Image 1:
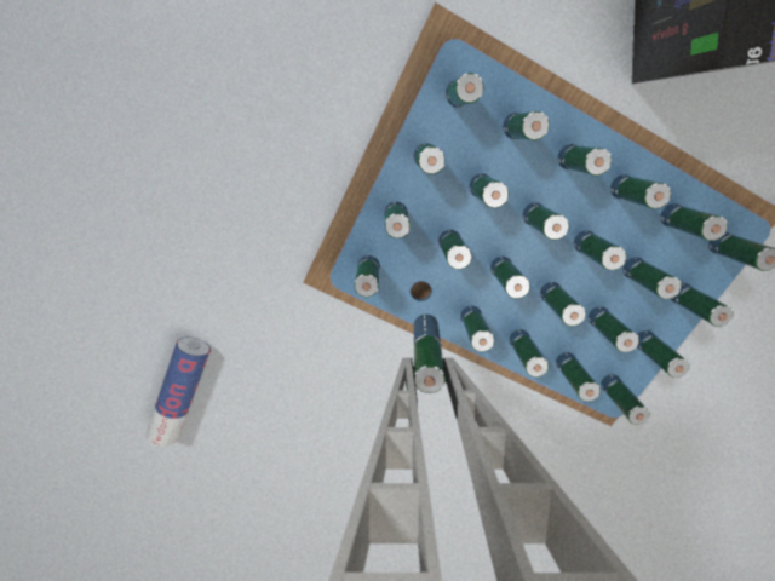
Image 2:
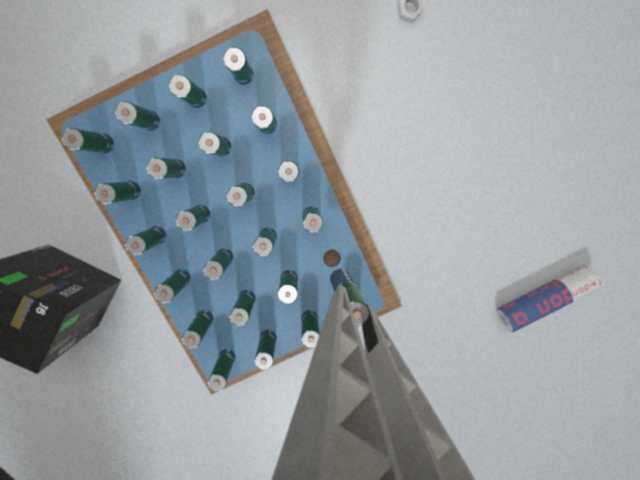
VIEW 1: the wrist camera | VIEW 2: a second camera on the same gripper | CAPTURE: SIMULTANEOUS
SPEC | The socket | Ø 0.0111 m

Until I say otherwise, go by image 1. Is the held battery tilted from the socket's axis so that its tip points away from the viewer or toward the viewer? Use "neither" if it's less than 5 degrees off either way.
neither
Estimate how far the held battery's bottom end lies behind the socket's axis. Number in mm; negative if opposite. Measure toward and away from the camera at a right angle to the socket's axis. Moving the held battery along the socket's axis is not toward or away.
0
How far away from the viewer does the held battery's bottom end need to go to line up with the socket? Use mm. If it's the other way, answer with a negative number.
0
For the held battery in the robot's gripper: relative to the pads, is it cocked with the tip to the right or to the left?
right
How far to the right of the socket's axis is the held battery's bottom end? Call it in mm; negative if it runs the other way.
-1
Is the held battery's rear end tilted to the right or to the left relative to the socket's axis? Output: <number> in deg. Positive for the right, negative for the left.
-3
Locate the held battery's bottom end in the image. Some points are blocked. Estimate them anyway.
(425, 325)
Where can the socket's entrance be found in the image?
(421, 291)
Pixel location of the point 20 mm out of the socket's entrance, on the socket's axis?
(424, 306)
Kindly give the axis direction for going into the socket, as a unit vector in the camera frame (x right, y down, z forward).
[0.00, -0.34, 0.94]
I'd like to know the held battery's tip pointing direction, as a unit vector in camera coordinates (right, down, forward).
[0.05, -0.34, 0.94]
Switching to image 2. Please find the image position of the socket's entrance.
(331, 258)
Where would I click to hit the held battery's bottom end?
(340, 278)
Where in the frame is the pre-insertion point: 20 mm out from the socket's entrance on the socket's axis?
(334, 266)
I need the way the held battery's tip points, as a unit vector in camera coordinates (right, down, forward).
[-0.10, -0.22, 0.97]
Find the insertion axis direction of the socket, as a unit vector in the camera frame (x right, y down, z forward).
[-0.05, -0.19, 0.98]
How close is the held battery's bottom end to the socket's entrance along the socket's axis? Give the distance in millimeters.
41 mm
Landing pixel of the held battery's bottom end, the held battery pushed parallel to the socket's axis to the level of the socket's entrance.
(332, 259)
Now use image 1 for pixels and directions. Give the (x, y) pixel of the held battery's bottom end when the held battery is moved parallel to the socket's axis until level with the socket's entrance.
(419, 291)
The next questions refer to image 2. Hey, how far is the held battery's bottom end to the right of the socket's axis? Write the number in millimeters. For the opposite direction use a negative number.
+1
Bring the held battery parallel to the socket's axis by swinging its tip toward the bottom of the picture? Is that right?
yes
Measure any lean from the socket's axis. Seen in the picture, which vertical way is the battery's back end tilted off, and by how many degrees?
Down, 2°
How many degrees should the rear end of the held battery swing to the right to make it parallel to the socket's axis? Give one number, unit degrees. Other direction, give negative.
-2
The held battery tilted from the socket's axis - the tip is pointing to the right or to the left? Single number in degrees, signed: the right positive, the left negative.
-2
